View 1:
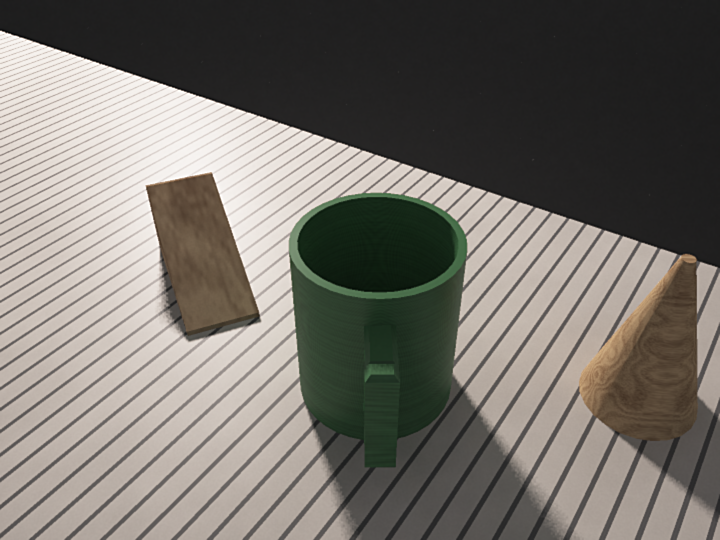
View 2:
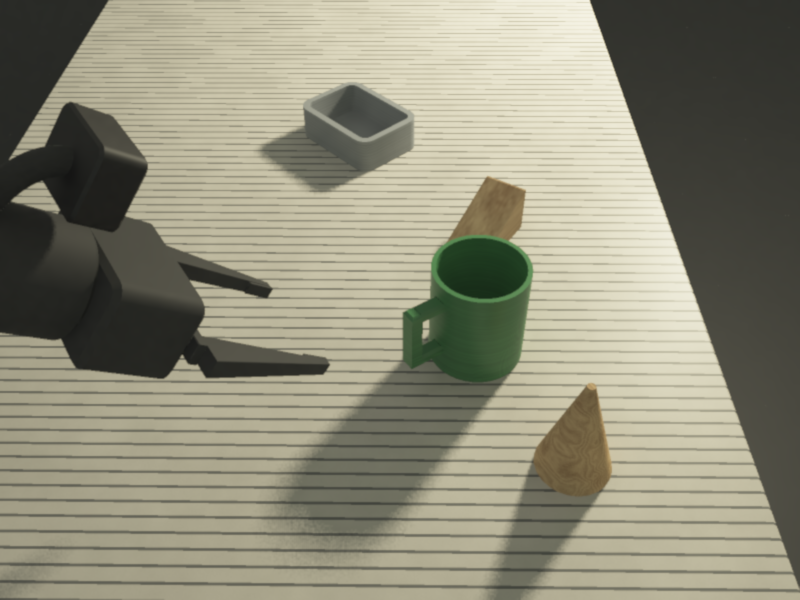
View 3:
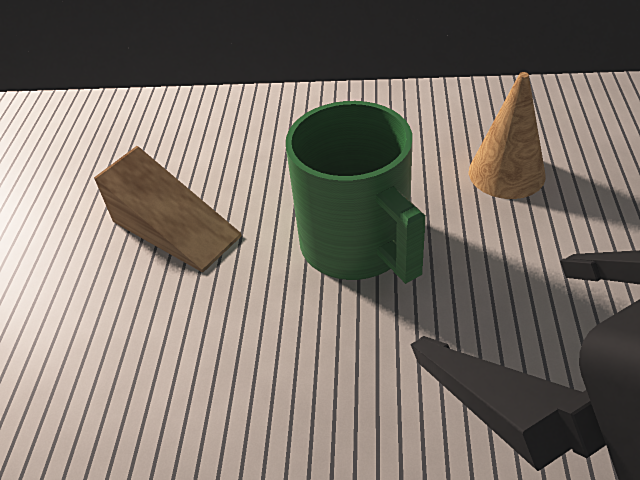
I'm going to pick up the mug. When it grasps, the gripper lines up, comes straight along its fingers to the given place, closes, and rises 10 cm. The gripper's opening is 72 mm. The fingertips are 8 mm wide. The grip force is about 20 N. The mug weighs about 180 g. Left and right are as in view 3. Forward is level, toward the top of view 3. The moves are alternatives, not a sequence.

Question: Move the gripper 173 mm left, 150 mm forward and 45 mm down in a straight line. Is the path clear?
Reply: No

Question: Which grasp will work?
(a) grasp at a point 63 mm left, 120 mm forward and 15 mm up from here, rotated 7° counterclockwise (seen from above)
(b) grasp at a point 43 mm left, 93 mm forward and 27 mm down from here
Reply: (b)

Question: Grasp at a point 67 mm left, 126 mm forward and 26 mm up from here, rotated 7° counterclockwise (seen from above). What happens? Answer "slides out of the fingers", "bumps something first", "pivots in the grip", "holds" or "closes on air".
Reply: closes on air

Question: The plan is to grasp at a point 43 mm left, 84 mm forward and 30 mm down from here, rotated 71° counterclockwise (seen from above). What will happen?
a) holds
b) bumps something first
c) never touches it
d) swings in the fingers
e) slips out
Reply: b

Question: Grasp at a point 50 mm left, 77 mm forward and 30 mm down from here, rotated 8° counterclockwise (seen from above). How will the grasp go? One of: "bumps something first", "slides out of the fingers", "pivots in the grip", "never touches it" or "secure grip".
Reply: secure grip

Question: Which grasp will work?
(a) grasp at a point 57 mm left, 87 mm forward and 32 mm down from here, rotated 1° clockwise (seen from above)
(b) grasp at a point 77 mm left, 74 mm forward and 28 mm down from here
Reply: (a)
